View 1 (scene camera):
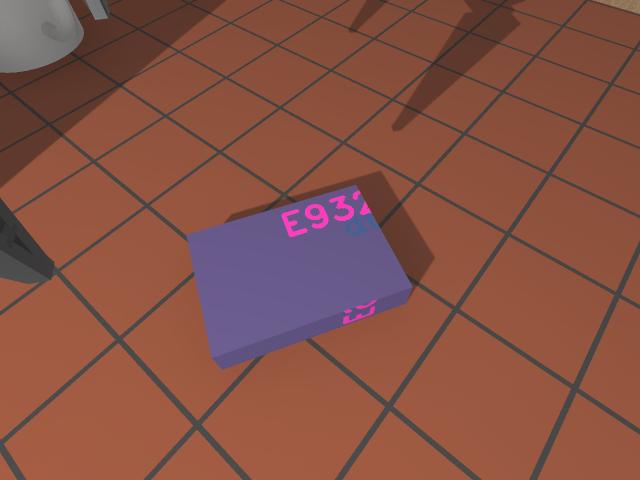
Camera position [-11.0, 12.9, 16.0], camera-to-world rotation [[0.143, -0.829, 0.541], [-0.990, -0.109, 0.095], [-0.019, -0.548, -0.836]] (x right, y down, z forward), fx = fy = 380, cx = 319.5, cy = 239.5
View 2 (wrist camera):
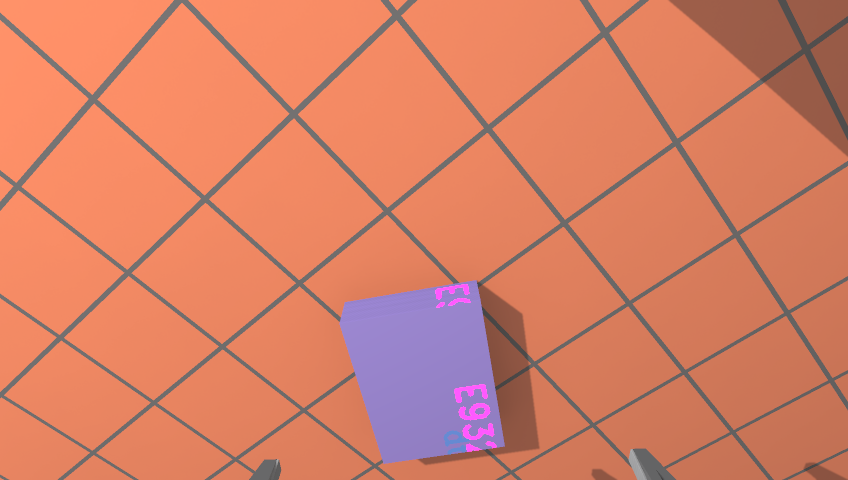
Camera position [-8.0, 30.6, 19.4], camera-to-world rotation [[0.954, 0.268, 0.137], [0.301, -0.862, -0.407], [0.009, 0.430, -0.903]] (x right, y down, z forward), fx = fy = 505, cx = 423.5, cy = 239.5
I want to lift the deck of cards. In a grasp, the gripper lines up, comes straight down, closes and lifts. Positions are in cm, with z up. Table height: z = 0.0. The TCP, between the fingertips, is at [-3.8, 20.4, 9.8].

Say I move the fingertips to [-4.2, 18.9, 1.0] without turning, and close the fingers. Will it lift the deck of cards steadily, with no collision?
Yes.

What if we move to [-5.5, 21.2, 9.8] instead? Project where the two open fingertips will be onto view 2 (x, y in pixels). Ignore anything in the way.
[222, 429] and [586, 419]

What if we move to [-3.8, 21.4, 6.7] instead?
[310, 360] and [608, 351]

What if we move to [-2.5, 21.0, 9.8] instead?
[335, 458] and [686, 448]

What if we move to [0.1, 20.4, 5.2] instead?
[420, 380] and [679, 373]

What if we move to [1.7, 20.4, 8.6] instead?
[471, 469] and [778, 460]
